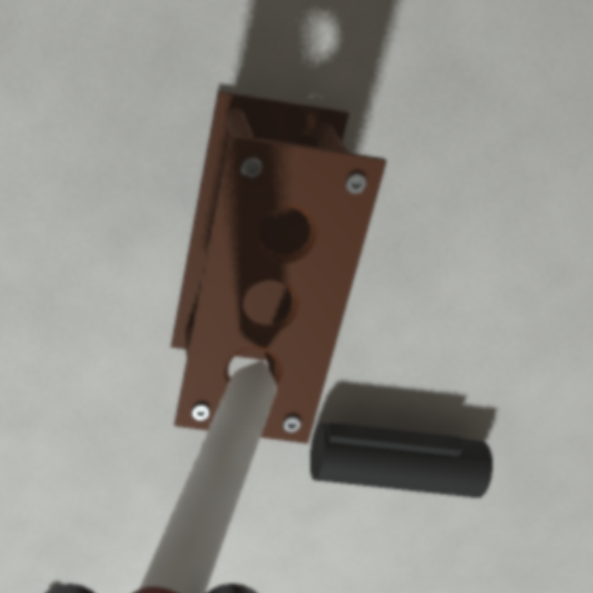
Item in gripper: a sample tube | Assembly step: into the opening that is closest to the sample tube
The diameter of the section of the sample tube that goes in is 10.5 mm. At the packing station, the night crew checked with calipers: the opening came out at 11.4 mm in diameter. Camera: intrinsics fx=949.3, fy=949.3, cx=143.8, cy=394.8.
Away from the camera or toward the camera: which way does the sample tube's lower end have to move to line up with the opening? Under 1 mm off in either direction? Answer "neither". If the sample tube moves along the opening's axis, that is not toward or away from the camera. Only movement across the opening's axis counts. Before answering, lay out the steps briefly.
Tip at (261, 365), opening at (253, 372)
Gap along the axis ≈ 4.4 mm
Pushed straight in, it lands at (259, 357)
Its miss has a component of 13.6 px toward the camera
Scale that way ≈ 3.73 px/mm
Offset = 13.6 / 3.73 = 3.6 mm
Final answer: Away

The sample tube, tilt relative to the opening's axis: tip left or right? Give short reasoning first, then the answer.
Tip at (261, 365)
50 mm back along its center line: (210, 495)
If it were straight, that would be at (289, 491)
The difference has a component of 78.3 px left
At about 5.37 px/mm, that's 78.3 / 5.37 = 14.6 mm
Its tail end leans asin(14.6 / 50) = 17° that way, so its tip points right
Final answer: Right

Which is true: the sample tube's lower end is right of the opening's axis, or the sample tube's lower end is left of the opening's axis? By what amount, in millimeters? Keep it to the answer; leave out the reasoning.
Right, 2.1 mm
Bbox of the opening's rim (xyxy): [229, 350, 277, 393]
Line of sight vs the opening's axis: 29°
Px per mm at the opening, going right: 4.2
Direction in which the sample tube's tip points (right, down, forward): [0.29, -0.51, 0.81]
